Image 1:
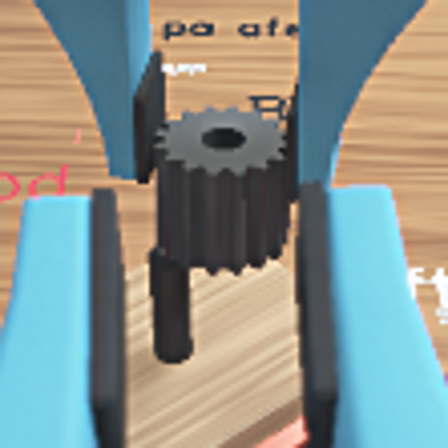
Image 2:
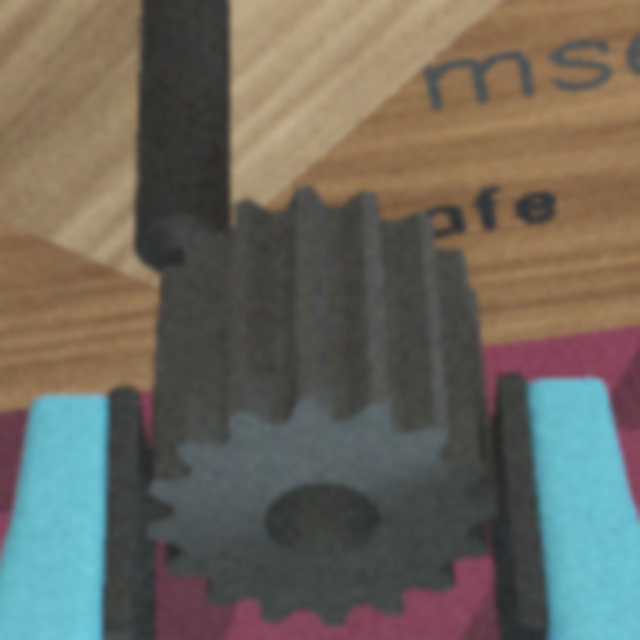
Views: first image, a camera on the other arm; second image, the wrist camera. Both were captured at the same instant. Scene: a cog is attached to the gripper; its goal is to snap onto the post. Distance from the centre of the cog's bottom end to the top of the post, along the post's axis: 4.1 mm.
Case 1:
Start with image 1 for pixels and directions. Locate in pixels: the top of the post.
(168, 248)

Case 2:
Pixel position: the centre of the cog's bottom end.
(222, 238)

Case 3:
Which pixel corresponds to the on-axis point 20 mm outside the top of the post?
(163, 159)

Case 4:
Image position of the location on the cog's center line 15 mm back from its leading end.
(223, 161)

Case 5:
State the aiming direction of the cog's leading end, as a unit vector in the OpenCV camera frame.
[-0.01, 0.83, 0.55]

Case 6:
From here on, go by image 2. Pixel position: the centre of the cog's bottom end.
(317, 307)

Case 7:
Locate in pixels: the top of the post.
(182, 264)

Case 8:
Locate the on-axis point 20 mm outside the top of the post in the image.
(179, 507)

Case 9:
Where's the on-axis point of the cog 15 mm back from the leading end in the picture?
(320, 469)

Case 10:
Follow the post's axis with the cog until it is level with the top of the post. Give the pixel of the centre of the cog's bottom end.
(315, 260)

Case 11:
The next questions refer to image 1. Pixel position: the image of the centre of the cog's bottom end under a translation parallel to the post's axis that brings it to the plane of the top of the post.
(222, 256)

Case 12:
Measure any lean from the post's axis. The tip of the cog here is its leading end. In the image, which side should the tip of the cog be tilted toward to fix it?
Right

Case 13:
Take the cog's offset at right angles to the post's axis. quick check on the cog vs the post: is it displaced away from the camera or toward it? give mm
toward the camera, 2 mm

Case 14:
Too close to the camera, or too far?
Too close.

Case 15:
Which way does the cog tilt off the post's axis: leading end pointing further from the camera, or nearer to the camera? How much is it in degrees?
nearer, 9°

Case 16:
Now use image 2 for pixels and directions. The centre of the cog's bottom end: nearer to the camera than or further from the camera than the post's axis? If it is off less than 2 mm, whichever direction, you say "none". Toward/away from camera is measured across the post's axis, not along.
none

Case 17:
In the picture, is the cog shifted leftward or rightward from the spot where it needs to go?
It's shifted rightward.

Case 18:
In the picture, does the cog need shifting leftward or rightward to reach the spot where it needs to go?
It needs shifting leftward.
